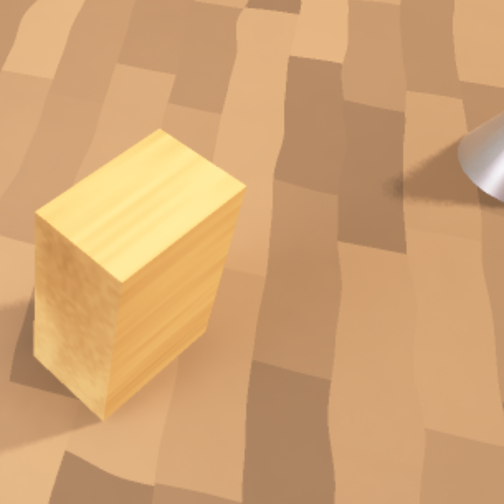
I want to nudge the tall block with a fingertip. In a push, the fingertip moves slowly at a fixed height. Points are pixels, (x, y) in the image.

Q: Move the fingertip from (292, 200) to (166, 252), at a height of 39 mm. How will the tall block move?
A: It slides along with almost no turn.
